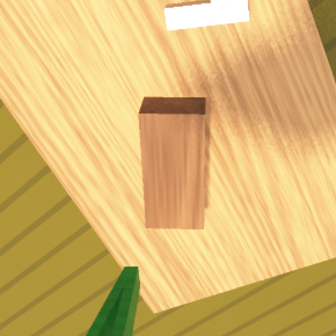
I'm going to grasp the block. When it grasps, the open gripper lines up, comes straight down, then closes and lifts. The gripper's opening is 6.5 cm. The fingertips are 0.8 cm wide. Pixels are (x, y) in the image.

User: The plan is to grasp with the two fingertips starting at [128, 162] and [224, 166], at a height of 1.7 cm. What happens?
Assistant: It's held firmly, and lifts cleanly.
